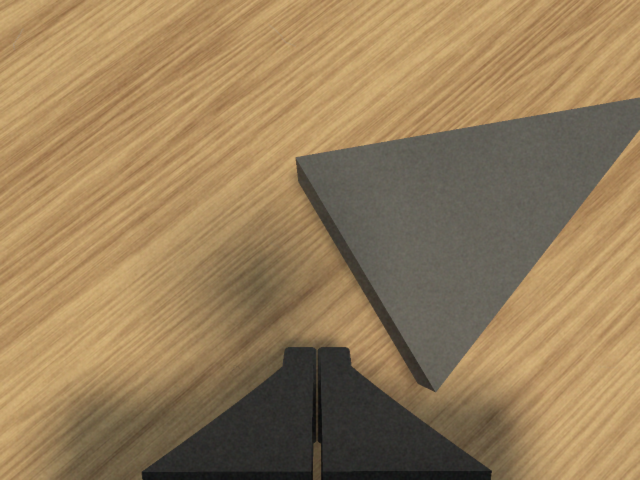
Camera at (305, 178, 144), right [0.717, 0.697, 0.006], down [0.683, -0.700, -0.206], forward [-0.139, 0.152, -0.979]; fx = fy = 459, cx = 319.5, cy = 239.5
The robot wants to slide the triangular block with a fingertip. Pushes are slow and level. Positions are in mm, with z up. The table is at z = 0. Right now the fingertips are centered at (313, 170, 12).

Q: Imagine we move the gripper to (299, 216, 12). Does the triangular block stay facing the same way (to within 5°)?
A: No
